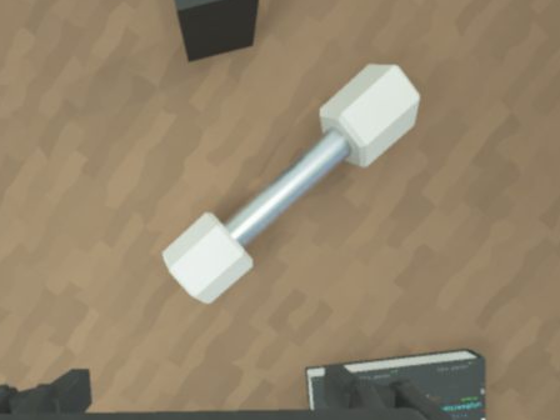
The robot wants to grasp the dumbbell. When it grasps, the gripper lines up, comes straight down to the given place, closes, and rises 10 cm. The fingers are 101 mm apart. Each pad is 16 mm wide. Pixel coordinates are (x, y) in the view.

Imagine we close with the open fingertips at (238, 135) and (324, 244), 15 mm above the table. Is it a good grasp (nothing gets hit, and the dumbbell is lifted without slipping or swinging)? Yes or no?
Yes
